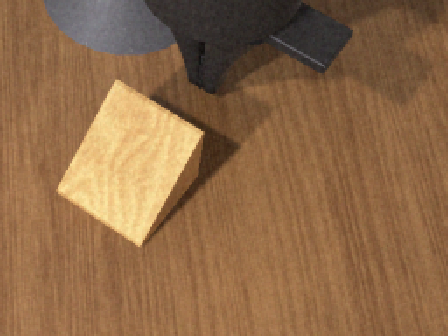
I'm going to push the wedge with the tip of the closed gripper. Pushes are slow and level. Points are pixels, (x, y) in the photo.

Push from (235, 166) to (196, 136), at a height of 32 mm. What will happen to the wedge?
It slides, and turns counterclockwise by about 15° (seen from above).
